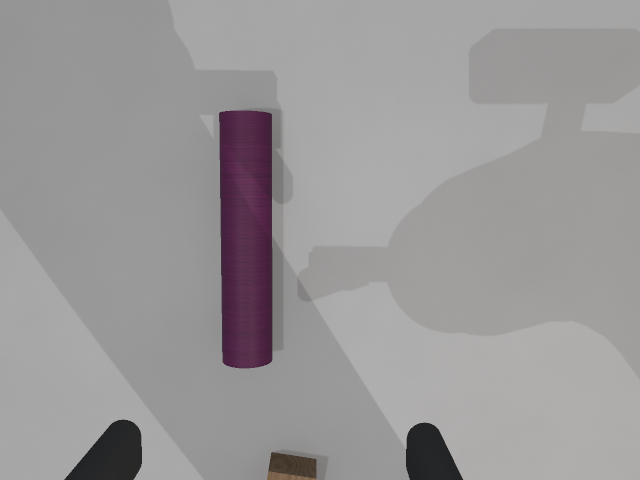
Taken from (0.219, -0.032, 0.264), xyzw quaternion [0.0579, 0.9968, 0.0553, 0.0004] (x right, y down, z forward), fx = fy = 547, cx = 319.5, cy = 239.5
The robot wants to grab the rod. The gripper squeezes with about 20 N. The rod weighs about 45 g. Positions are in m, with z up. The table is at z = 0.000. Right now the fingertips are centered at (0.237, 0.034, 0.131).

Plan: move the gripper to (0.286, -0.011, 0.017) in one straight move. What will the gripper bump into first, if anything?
The rod
